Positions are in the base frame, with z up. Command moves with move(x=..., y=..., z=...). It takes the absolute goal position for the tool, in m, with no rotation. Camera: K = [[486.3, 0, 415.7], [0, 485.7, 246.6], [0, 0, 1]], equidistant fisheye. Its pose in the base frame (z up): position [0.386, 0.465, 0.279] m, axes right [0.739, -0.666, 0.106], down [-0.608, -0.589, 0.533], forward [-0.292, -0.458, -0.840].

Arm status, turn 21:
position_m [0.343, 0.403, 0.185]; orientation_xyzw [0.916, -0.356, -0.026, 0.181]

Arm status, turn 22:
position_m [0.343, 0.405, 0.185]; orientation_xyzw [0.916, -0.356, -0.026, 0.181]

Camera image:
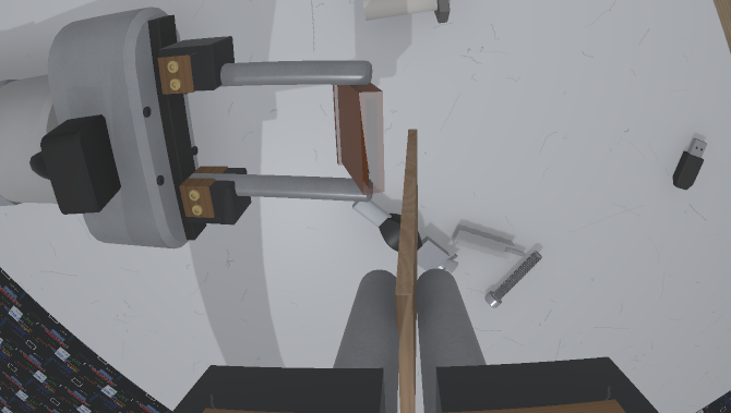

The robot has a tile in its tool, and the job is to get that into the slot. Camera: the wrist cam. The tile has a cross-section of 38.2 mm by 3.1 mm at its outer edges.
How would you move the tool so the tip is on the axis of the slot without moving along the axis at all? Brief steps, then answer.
Now at [0.343, 0.405, 0.185]
Move by [-0.002, 0.006, 0.002]
x: 0.343 - 0.002 = 0.341
y: 0.405 + 0.006 = 0.411
z: 0.185 + 0.002 = 0.187
Answer: move(x=0.341, y=0.411, z=0.187)
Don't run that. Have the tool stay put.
move(x=0.343, y=0.405, z=0.185)
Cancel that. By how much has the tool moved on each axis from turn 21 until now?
[0.000, 0.002, 0.000]
